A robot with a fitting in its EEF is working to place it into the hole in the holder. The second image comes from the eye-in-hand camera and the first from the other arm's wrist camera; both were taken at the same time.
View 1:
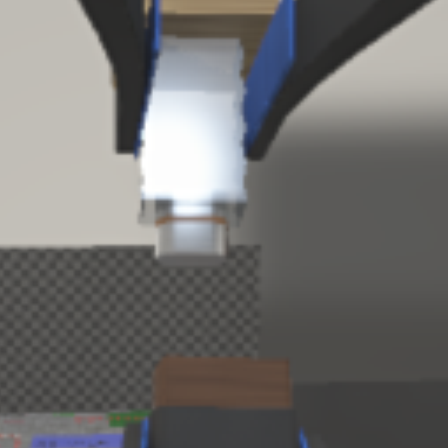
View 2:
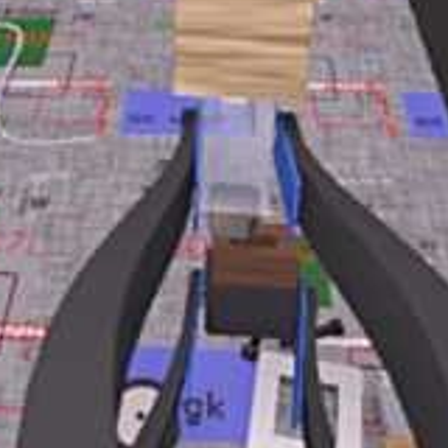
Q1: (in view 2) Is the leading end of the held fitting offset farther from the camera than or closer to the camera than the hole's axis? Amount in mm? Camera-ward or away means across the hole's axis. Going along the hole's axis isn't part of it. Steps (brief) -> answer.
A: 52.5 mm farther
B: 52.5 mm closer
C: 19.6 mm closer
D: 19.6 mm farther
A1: View 2: tip at (231, 231), hole at (254, 239)
View 1: tip at (192, 259), hole at (218, 366)
Let g be the gap along the axis, d the offset away from view 2's camera, and s the offset to the right in view 2
s ≈ -5.7 mm
In view 2 it looks 1.3 mm out along the axis: 0.85 g + 0.53 d + 0.01 s = 1.3
In view 1 it looks 17.4 mm out along the axis: 0.98 g - 0.19 d - 0.02 s = 17.4
Solving: g = 13.8 mm, d = -19.6 mm
=> C
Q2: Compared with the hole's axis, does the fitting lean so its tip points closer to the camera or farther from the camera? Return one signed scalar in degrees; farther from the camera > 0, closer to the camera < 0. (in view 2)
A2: -2
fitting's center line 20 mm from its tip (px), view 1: (191, 146)
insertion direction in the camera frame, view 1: [0.00, 0.99, -0.17]
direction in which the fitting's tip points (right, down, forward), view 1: [0.00, 0.98, -0.20]
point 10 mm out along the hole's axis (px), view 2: (256, 206)
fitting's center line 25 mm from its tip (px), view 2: (237, 132)
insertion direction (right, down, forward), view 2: [-0.02, 0.94, 0.33]
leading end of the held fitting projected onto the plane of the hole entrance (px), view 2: (228, 281)
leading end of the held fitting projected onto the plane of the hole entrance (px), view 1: (192, 342)
